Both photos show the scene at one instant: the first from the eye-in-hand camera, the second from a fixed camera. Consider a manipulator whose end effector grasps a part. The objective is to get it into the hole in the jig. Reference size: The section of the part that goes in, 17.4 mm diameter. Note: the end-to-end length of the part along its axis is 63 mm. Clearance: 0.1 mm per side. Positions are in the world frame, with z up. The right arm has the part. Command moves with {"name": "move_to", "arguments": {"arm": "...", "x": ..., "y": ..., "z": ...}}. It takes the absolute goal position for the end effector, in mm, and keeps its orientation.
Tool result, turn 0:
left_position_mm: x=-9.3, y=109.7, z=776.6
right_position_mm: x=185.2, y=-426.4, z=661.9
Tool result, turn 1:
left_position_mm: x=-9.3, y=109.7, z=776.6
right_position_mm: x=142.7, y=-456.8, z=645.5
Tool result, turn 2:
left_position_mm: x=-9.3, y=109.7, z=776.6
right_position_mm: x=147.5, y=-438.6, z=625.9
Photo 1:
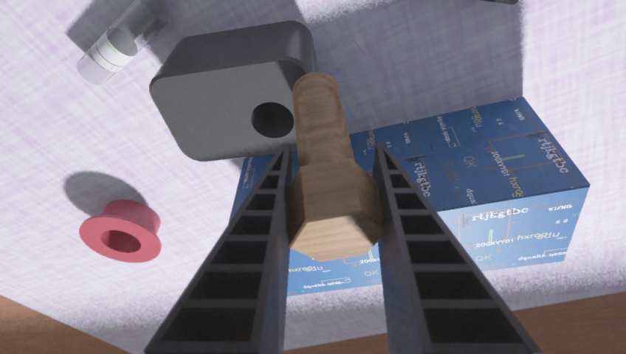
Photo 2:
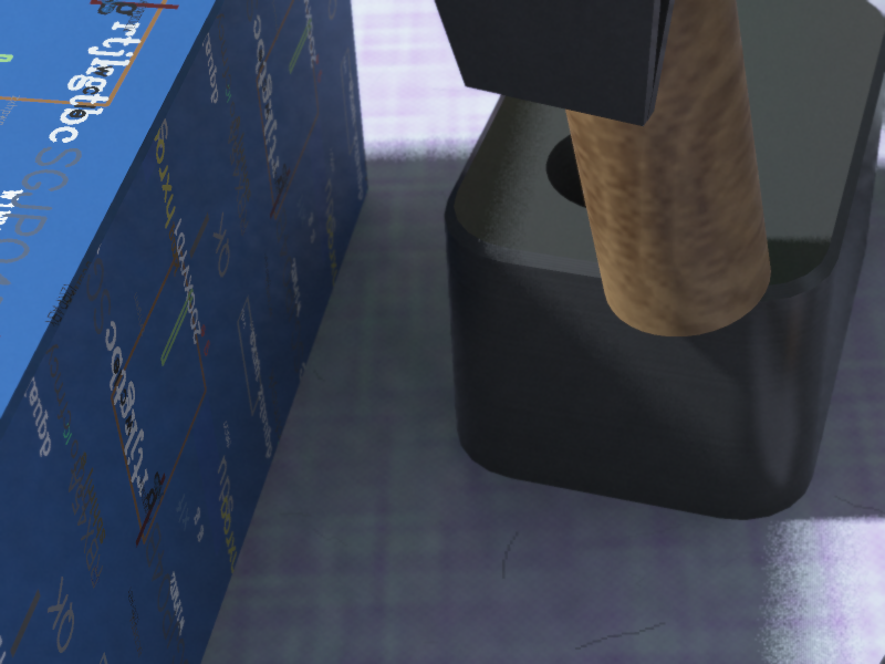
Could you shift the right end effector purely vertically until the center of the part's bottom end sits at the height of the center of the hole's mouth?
{"name": "move_to", "arguments": {"arm": "right", "x": 147.5, "y": -438.6, "z": 624.3}}
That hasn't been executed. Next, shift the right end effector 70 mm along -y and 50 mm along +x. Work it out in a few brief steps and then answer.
Now at x=147.5, y=-438.6, z=625.9
Move by x=50.0, y=-70.0, z=0.0
x: 147.5 + 50.0 = 197.5
y: -438.6 - 70.0 = -508.6
z: 625.9 + 0.0 = 625.9
=> {"name": "move_to", "arguments": {"arm": "right", "x": 197.5, "y": -508.6, "z": 625.9}}
